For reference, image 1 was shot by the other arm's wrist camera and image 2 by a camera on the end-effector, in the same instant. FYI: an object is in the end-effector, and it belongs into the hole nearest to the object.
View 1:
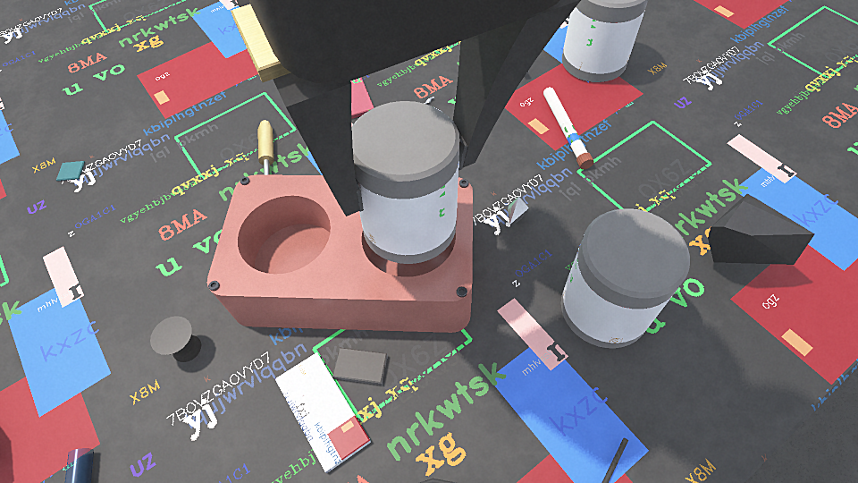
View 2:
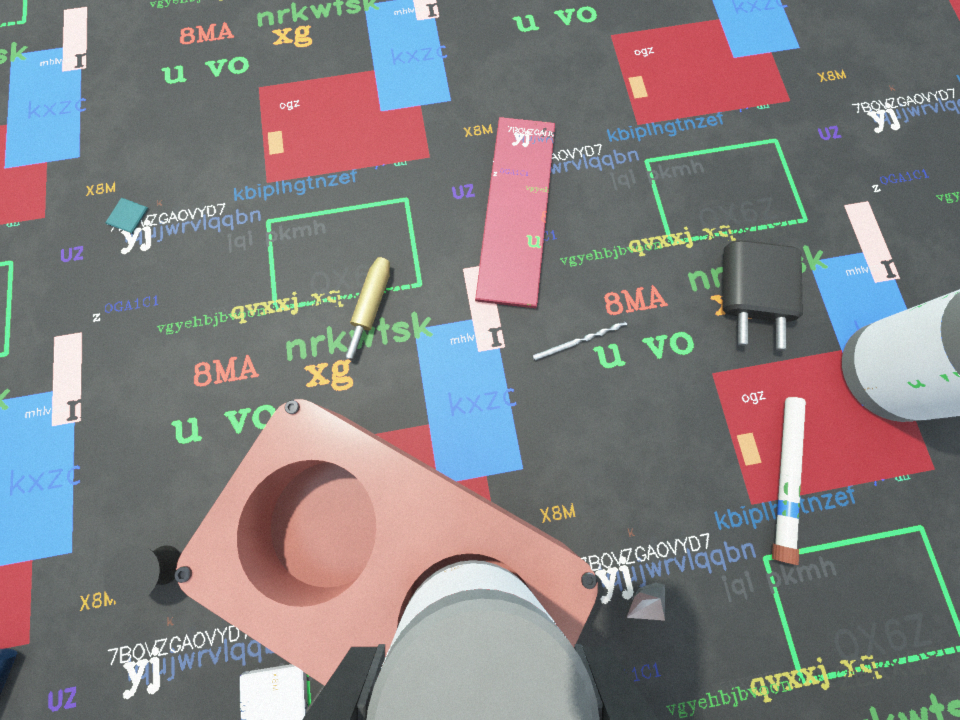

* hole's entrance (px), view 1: x=408, y=235
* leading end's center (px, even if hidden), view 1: x=409, y=227
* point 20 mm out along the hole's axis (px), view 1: x=405, y=215
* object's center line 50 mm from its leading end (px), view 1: x=405, y=164
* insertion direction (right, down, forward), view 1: [0.05, 0.53, 0.85]
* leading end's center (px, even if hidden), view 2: x=472, y=637
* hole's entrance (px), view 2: x=469, y=631
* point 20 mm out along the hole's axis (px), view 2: x=468, y=650
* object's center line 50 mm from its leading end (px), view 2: x=480, y=695
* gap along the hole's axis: 7.5 mm
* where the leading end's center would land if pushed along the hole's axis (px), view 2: x=472, y=631
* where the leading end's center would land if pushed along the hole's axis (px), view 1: x=410, y=234
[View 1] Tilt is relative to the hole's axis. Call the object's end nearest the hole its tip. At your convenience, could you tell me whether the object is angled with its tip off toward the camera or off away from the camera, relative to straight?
Toward
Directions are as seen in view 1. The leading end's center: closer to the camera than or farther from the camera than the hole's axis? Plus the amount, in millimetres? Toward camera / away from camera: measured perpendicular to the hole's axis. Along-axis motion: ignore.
farther, 0.4 mm
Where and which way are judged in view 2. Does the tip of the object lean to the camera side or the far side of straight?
It leans to the far side, by 2.4°.
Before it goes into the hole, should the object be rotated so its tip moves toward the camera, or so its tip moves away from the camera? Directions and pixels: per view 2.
It should be rotated so its tip moves toward the camera.
